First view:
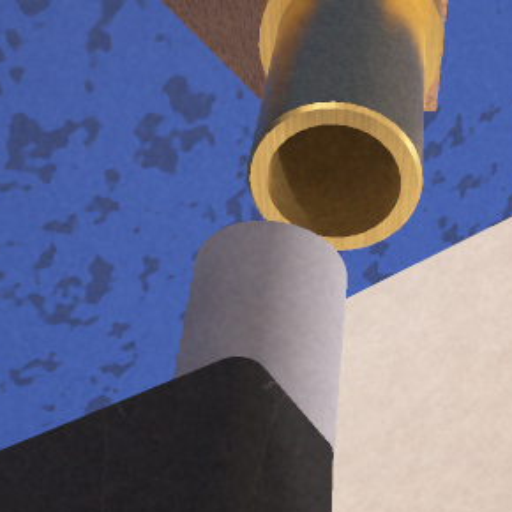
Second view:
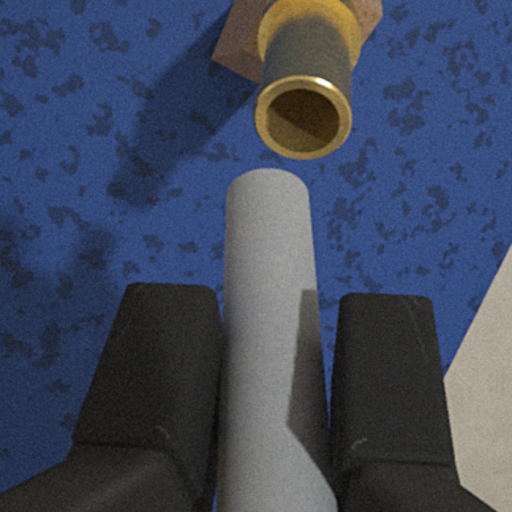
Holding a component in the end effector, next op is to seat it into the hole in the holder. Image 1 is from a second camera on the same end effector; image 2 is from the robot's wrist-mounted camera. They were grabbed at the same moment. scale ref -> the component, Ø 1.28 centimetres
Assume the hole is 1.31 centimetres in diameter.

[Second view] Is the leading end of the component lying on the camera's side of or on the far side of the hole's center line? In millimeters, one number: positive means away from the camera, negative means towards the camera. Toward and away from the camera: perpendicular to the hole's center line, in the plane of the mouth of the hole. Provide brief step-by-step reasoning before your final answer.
The second view: tip at x=267, y=198, hole at x=302, y=122
The first view: tip at x=270, y=275, hole at x=333, y=184
Let g be the gap along the axis, d the offset away from the second view's camera, and s the offset to the right in the second view
s ≈ -4.2 mm
In the second view it looks 11.9 mm out along the axis: 0.59 g + 0.81 d + 0.03 s = 11.9
In the first view it looks -4.3 mm across the axis (right is positive): -0.88 d + 0.48 s = -4.3
Solving: g = 16.8 mm, d = 2.6 mm
So: 2.6
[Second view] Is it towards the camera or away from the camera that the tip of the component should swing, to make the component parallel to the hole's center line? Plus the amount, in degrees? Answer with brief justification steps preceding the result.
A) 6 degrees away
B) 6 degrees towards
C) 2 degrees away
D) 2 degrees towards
Tip at x=267, y=198
30 mm back along its center line: x=273, y=379
If it were straight, that would be at x=243, y=374
The difference has a component of 4.5 px away from the camera
At about 3.61 px/mm, that's 4.5 / 3.61 = 1.2 mm
Its tail end leans asin(1.2 / 30) = 2° that way, so its tip points towards the camera
So: C
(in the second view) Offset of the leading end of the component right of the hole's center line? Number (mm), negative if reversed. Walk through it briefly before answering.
Tip at x=267, y=198, hole at x=302, y=122
Gap along the axis ≈ 16.8 mm
Pushed straight in, it lands at x=277, y=131
Its miss has a component of 23.9 px left
Scale that way ≈ 5.71 px/mm
Offset = 23.9 / 5.71 = 4.2 mm
So: -4.2
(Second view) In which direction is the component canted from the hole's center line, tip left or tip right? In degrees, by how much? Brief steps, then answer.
Tip at x=267, y=198
30 mm back along its center line: x=273, y=379
If it were straight, that would be at x=243, y=374
The difference has a component of 30.0 px right
At about 8.24 px/mm, that's 30.0 / 8.24 = 3.6 mm
Its tail end leans asin(3.6 / 30) = 7° that way, so its tip points left
So: 7 degrees left
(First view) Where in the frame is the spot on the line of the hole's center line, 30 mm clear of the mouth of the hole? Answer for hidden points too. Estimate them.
x=304, y=420
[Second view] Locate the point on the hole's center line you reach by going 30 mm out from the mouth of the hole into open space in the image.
x=289, y=256
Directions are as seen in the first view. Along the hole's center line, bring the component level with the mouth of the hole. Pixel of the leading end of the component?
x=291, y=157
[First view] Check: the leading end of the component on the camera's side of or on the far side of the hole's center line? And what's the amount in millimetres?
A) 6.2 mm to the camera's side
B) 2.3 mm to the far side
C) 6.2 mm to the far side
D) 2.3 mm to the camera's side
D
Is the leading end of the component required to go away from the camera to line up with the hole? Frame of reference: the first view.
yes
